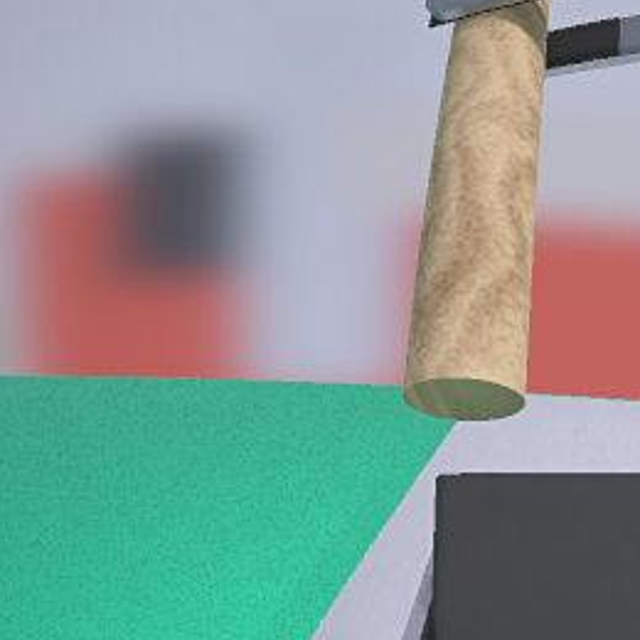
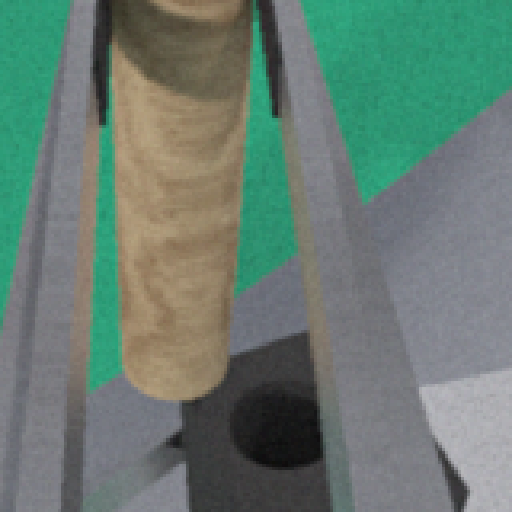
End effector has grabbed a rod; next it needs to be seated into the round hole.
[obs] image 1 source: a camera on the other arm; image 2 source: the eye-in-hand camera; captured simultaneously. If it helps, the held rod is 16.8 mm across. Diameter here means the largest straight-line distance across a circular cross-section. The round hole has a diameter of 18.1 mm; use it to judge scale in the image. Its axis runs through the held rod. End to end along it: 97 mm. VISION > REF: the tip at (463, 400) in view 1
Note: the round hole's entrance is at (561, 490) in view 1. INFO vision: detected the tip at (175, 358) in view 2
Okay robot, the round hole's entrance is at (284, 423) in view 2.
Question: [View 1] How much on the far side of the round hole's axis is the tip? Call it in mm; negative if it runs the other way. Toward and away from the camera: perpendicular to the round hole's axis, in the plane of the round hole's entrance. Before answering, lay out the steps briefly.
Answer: View 1: tip at (463, 400), round hole at (561, 490)
View 2: tip at (175, 358), round hole at (284, 423)
Let g be the gap along the axis, d the offset away from view 1's camera, and s the offset to the right in view 1
s ≈ -14.2 mm
In view 1 it looks 12.1 mm out along the axis: 0.98 g - 0.19 d - 0.01 s = 12.1
In view 2 it looks -17.9 mm across the axis (right is positive): 0.84 d + 0.54 s = -17.9
Solving: g = 9.8 mm, d = -12.2 mm
Answer: -12.2
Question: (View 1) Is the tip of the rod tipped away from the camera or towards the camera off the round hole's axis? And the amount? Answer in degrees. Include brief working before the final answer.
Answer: Tip at (463, 400)
50 mm back along its center line: (489, 118)
If it were straight, that would be at (483, 108)
The difference has a component of 9.4 px away from the camera
At about 3.71 px/mm, that's 9.4 / 3.71 = 2.5 mm
Its back end leans asin(2.5 / 50) = 3° that way, so its tip points towards the camera
Answer: Towards, 3°
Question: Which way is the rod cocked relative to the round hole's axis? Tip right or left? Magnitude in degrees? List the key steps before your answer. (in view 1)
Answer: Tip at (463, 400)
50 mm back along its center line: (489, 118)
If it were straight, that would be at (483, 108)
The difference has a component of 6.6 px right
At about 6.16 px/mm, that's 6.6 / 6.16 = 1.1 mm
Its back end leans asin(1.1 / 50) = 1° that way, so its tip points left
Answer: Left, 1°
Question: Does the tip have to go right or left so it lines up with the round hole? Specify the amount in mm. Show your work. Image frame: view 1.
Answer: Tip at (463, 400), round hole at (561, 490)
Gap along the axis ≈ 9.8 mm
Pushed straight in, it lands at (461, 471)
Its miss has a component of 100.6 px left
Scale that way ≈ 7.1 px/mm
Offset = 100.6 / 7.1 = 14.2 mm
Answer: Right, 14.2 mm
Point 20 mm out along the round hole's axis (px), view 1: (562, 363)
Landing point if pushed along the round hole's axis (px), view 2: (177, 391)
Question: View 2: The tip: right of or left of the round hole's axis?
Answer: Left
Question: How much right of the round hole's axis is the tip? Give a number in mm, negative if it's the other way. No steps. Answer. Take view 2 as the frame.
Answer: -17.4
